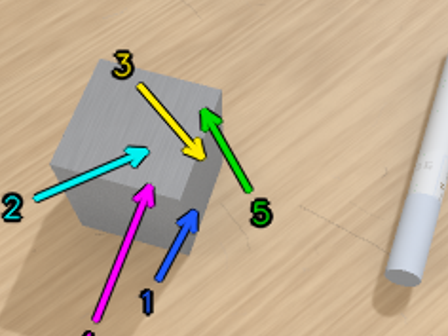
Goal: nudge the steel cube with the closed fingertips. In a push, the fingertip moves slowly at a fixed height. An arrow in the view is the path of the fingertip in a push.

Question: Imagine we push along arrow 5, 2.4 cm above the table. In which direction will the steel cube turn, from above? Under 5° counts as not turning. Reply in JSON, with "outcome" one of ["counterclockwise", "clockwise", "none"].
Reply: {"outcome": "counterclockwise"}
